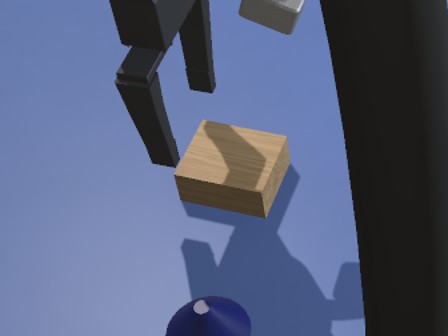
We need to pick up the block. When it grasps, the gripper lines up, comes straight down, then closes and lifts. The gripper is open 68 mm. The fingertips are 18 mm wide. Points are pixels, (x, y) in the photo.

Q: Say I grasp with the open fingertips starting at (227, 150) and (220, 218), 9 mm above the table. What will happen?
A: A finger hits the block on the way in.
